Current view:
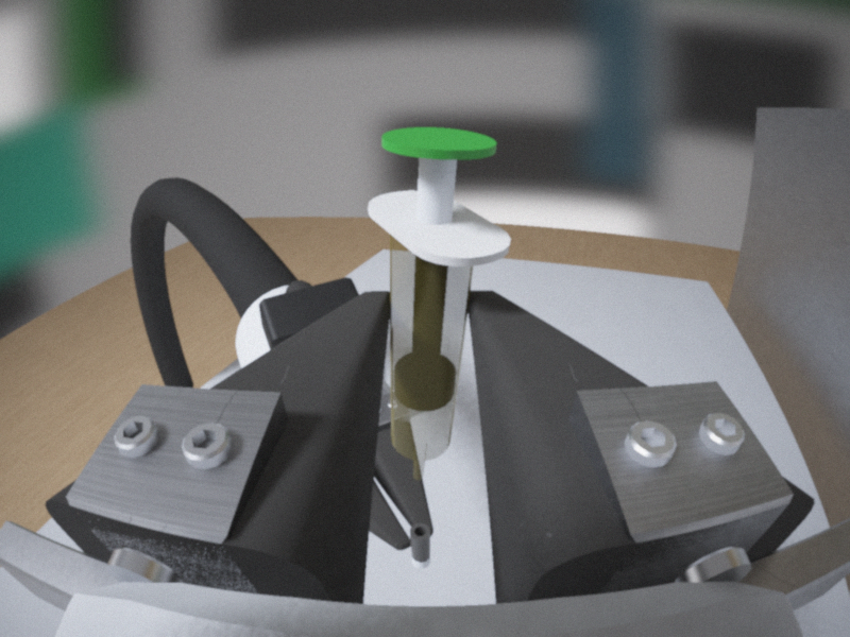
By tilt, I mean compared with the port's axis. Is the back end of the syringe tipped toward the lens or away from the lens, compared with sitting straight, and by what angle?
Toward the lens, 5°
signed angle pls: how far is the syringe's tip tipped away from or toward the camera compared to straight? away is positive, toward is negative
+5°
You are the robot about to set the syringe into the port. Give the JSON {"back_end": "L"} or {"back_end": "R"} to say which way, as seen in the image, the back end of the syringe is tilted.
{"back_end": "R"}
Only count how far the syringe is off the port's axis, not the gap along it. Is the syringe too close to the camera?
No.
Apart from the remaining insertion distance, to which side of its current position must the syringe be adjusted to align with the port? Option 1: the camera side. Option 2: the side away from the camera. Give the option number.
1
